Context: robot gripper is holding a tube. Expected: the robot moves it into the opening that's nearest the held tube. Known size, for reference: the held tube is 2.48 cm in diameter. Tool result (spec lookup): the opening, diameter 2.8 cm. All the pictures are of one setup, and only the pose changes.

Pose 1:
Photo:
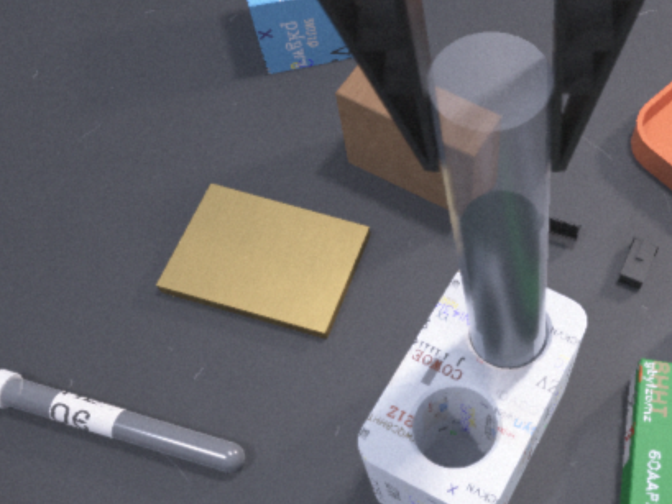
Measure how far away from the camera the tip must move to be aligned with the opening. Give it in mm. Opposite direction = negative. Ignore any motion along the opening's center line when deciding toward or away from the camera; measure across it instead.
5
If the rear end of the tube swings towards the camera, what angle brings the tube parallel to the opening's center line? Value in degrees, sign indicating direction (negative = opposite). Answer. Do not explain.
-1
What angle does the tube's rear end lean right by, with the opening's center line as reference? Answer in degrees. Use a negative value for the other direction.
-5
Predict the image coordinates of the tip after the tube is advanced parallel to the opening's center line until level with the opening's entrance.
(506, 344)

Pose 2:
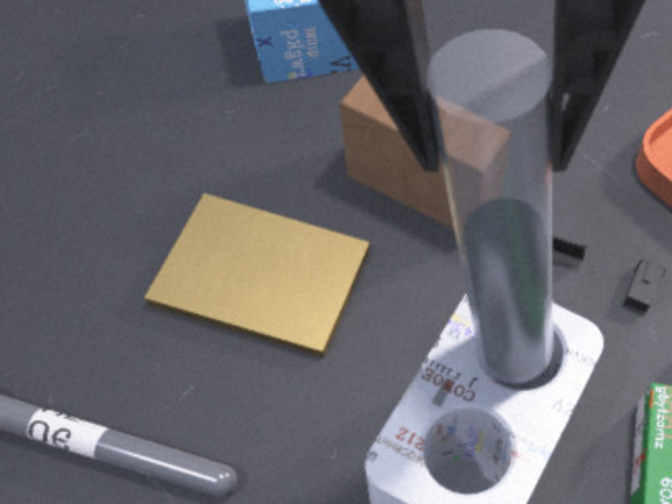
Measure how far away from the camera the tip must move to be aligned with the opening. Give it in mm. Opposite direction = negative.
2
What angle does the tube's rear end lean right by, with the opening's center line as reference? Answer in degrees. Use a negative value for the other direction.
-9
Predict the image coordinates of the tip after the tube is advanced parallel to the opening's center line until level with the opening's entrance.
(514, 351)

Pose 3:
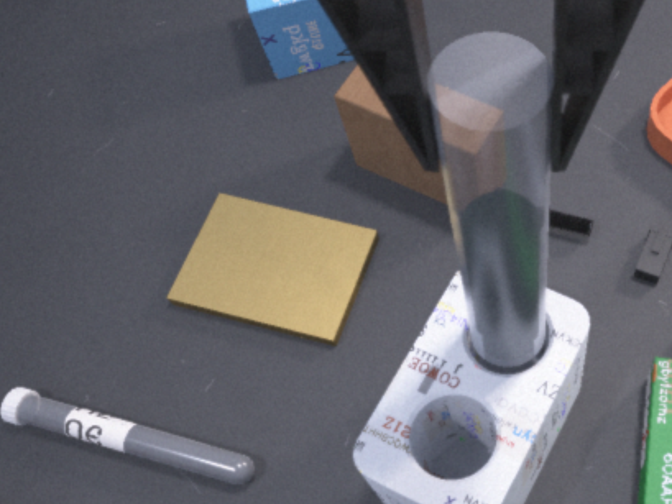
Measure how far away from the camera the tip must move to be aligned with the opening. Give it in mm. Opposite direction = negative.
0
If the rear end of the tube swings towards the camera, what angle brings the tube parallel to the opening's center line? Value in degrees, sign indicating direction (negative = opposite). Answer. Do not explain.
0
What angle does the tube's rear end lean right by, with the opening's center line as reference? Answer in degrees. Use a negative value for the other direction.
0
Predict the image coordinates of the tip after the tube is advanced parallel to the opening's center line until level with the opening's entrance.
(508, 333)

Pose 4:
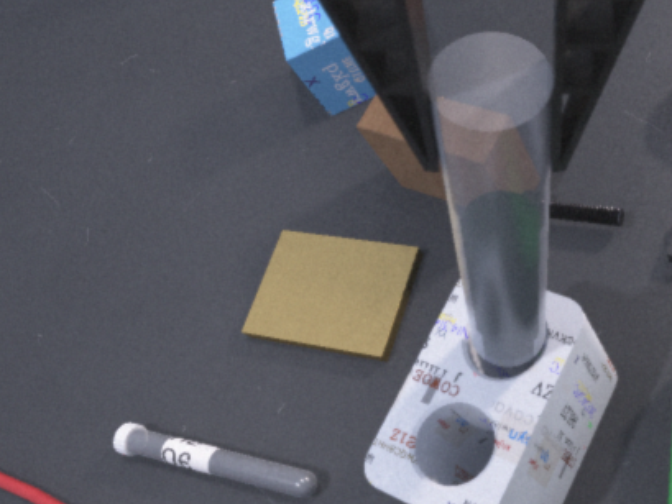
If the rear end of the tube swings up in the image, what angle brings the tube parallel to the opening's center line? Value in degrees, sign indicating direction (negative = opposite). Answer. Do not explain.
-1
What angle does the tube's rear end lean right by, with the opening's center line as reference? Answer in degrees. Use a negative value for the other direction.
15
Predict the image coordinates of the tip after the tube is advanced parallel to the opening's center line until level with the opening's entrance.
(511, 337)

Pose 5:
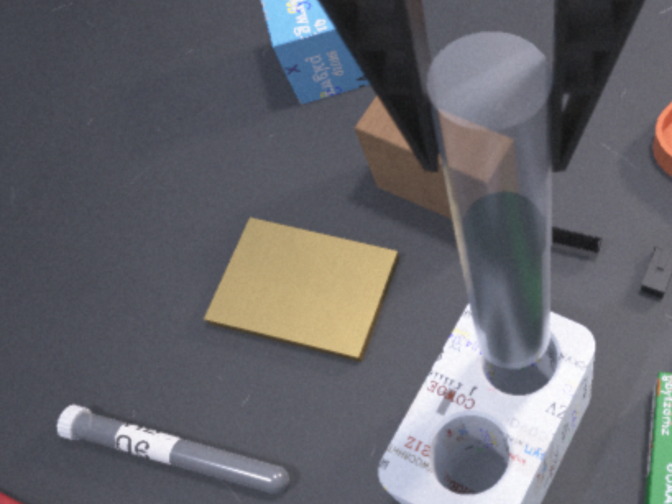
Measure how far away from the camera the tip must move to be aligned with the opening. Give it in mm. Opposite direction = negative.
1
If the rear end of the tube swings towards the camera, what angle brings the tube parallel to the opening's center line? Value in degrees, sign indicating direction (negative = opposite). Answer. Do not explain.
2
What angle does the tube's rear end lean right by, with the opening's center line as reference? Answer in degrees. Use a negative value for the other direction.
2
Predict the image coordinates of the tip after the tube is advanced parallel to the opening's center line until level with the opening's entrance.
(517, 359)

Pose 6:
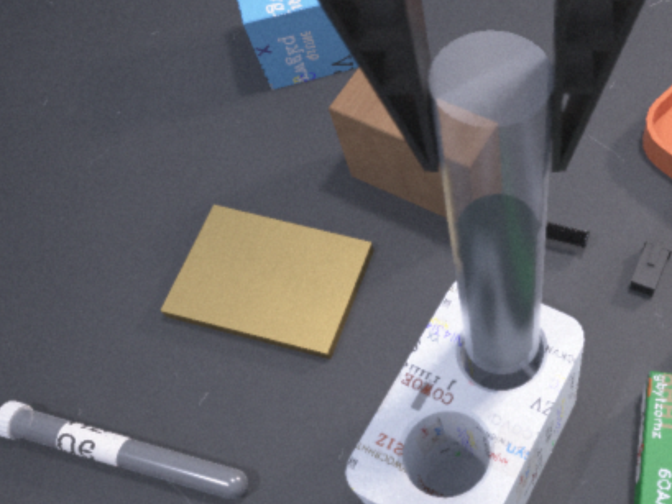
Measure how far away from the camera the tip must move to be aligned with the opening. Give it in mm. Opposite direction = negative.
-2
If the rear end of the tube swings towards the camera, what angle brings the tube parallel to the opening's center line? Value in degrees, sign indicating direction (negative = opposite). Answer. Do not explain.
1
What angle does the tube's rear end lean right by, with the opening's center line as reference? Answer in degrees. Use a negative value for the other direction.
1
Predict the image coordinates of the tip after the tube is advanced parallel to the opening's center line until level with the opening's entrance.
(502, 342)

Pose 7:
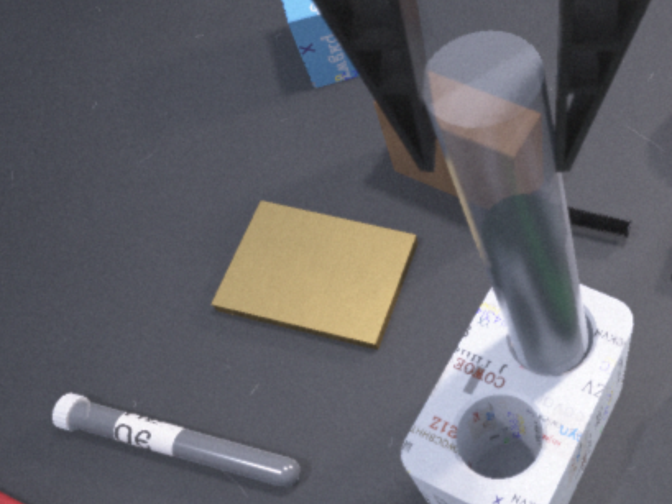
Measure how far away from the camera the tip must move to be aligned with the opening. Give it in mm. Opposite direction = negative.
4
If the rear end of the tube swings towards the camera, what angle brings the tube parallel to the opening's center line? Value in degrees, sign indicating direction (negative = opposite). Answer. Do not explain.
1
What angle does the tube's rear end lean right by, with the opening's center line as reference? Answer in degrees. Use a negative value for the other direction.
-5
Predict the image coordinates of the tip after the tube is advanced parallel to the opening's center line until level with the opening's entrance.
(551, 343)

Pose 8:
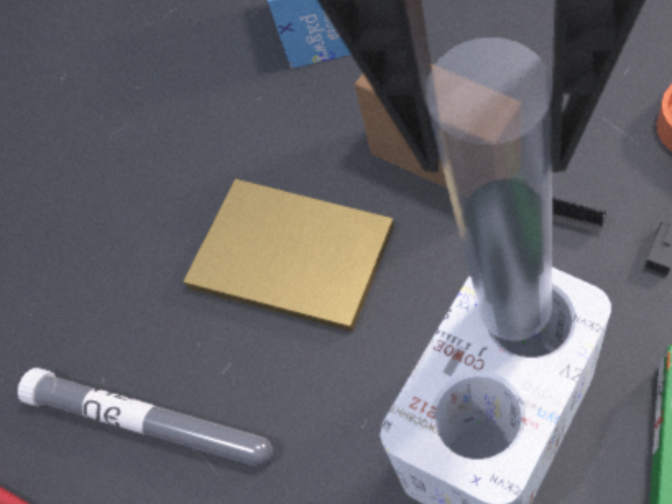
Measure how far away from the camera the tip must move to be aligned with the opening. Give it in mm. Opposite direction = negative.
-2
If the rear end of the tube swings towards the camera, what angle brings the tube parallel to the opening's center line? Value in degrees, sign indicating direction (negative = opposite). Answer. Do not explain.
-6
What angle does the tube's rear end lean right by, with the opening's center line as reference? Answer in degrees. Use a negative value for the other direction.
-3
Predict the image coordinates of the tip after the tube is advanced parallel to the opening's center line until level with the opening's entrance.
(515, 311)
